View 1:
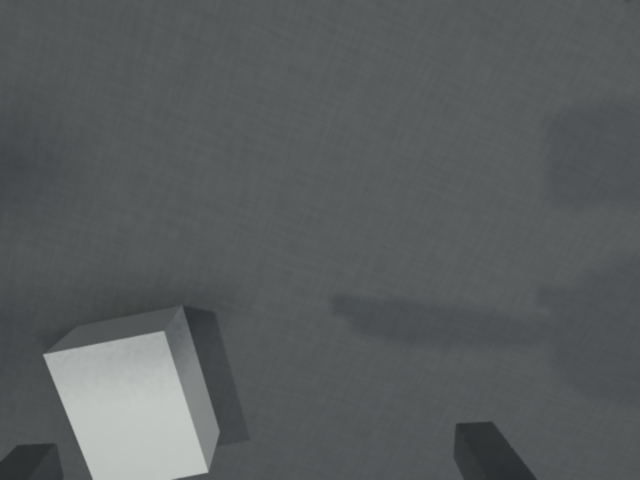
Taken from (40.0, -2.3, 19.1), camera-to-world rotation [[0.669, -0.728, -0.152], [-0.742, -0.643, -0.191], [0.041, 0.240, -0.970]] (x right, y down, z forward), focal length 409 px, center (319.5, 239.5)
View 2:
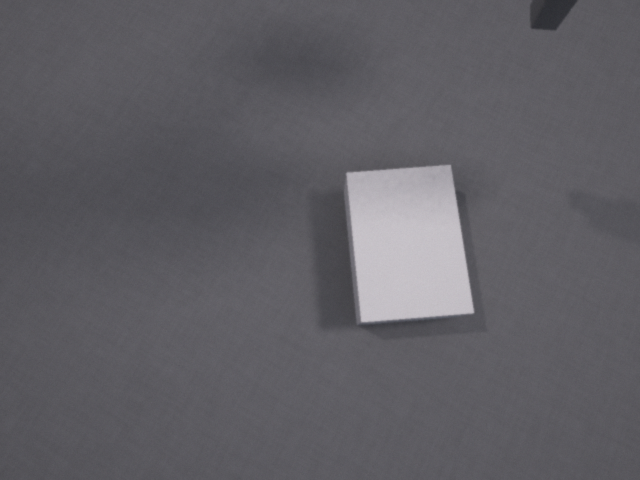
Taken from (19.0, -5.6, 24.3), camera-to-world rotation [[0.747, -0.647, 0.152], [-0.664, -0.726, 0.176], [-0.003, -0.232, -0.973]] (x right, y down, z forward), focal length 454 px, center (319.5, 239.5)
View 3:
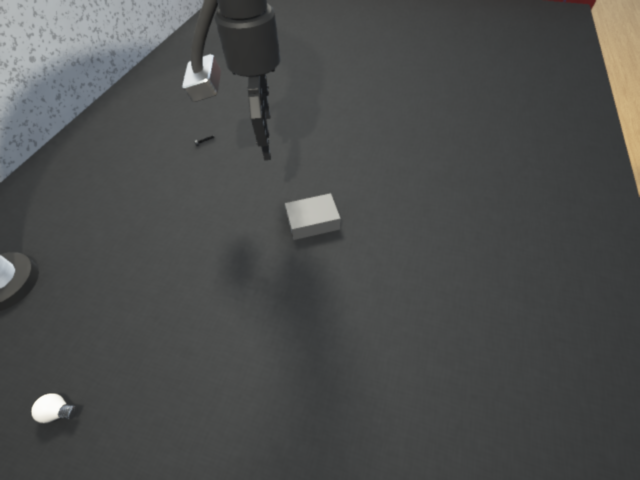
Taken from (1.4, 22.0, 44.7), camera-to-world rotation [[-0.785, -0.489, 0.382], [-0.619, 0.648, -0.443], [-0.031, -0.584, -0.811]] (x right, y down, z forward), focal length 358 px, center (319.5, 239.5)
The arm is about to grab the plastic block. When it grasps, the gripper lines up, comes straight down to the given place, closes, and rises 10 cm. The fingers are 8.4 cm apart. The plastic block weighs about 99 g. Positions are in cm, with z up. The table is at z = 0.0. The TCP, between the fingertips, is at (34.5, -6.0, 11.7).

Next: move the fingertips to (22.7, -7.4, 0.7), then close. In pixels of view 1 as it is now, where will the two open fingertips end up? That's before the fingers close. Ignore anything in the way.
(75, 461) and (237, 452)

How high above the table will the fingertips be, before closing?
0.7 cm

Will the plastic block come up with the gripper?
No

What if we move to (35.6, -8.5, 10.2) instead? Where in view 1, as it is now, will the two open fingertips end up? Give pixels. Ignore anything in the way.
(204, 444) and (529, 427)

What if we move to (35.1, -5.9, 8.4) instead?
(138, 359) and (428, 346)
